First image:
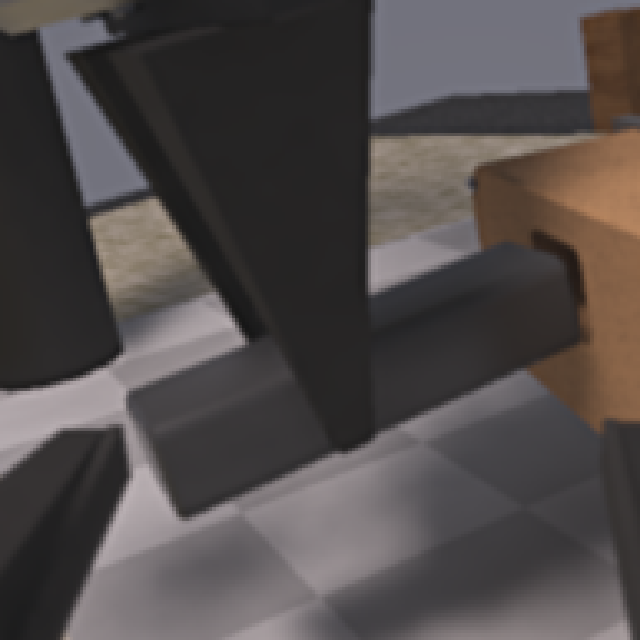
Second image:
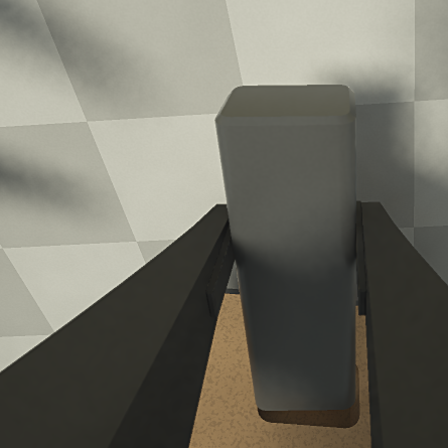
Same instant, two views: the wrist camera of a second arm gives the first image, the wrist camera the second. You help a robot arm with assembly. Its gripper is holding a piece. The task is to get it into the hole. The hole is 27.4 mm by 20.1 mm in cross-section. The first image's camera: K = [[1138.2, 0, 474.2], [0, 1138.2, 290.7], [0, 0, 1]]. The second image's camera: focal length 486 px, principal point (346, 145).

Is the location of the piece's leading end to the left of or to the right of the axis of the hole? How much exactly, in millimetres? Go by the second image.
1.2 mm left

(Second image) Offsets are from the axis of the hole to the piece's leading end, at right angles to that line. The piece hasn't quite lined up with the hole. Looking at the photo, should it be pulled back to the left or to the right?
It should be pulled back to the right.
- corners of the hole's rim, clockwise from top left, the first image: (528, 224), (580, 250), (594, 349), (542, 313)

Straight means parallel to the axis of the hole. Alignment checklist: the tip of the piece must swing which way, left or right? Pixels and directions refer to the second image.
left

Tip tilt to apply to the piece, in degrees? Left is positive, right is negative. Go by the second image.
+9°
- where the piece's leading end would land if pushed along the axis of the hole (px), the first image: (562, 284)
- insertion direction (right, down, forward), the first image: [0.94, -0.24, 0.25]
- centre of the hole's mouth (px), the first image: (560, 284)

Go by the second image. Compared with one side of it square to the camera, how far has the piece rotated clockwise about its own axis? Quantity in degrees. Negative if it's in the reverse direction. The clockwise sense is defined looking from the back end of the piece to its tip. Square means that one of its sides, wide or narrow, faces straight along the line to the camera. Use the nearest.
7
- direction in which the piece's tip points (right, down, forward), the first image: [0.86, -0.36, 0.35]
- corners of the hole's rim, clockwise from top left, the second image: (265, 351), (358, 359), (360, 429), (254, 421)
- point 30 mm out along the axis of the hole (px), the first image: (419, 320)
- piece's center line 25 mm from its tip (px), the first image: (435, 335)
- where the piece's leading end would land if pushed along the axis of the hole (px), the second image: (305, 388)
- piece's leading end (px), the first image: (545, 289)
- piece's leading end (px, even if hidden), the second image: (307, 380)
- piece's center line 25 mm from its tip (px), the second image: (302, 313)

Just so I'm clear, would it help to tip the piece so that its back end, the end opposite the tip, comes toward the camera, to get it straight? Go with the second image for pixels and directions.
Yes

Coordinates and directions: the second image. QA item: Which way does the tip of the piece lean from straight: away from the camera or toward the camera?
The tip leans 5° toward the camera.
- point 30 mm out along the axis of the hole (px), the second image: (322, 318)
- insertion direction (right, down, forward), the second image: [-0.14, 0.83, 0.53]
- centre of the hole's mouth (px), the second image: (310, 388)

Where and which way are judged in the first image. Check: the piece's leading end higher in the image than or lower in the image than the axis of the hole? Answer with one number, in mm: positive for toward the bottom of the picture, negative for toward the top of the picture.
0.3
